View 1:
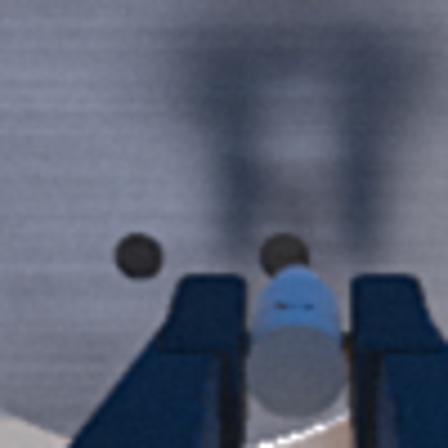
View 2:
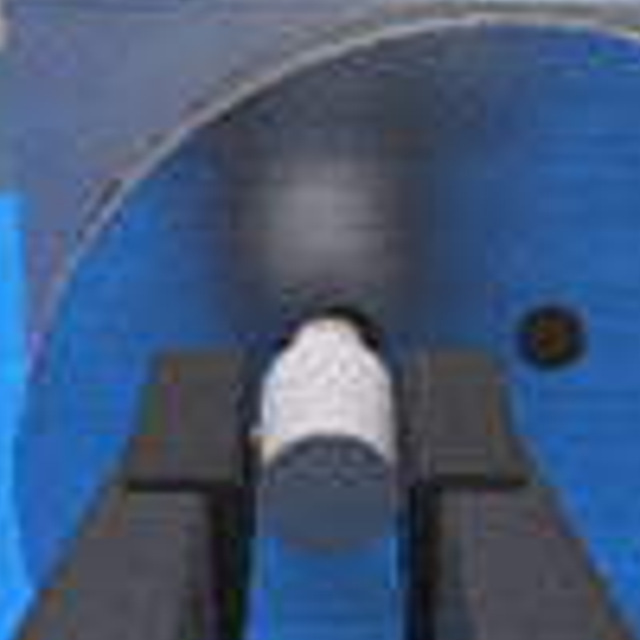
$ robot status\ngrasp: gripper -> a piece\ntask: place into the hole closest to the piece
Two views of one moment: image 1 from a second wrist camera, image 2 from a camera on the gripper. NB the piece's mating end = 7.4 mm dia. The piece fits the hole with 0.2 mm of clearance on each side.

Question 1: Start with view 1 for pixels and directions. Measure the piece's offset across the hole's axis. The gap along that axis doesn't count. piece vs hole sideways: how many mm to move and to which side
2.1 mm, left
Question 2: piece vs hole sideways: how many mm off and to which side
2.1 mm, right
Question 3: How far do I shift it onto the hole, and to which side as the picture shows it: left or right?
2.1 mm to the left
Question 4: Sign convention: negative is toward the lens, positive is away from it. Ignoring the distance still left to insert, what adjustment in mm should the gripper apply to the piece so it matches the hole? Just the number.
-2.0
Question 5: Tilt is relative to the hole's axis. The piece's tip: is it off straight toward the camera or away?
Away, by 2°.
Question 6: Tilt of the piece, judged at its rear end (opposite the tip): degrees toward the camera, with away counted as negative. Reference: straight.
2°
